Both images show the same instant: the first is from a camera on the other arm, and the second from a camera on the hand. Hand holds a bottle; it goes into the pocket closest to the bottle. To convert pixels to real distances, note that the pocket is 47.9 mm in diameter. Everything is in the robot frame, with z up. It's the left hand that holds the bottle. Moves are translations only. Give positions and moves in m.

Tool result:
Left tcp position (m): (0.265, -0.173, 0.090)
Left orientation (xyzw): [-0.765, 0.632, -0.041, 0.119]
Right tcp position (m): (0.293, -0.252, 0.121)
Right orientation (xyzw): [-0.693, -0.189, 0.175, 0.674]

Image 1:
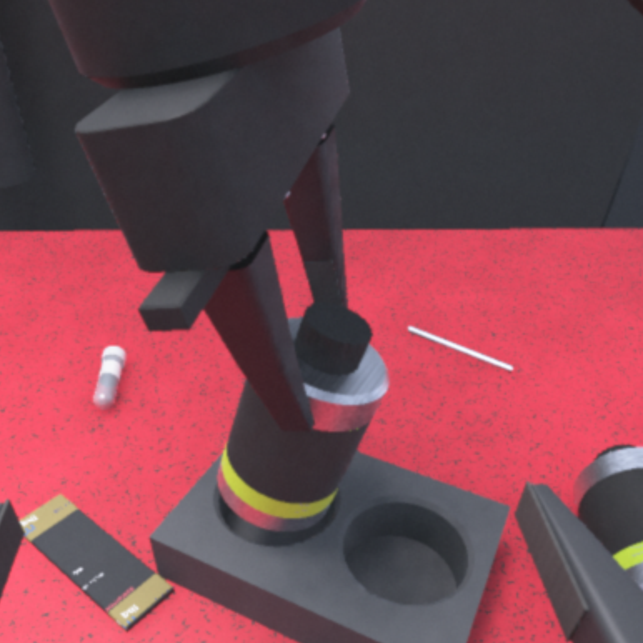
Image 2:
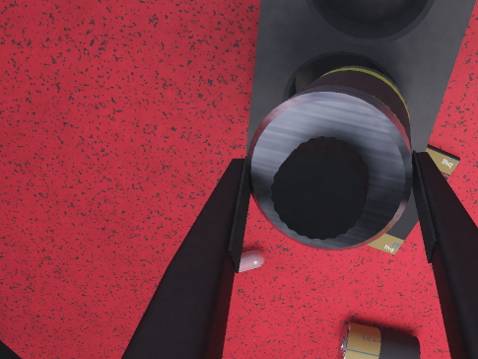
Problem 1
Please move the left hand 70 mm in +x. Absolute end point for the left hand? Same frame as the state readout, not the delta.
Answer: (0.335, -0.173, 0.090)
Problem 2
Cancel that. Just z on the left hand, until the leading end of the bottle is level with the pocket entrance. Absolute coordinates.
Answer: (0.265, -0.173, 0.080)
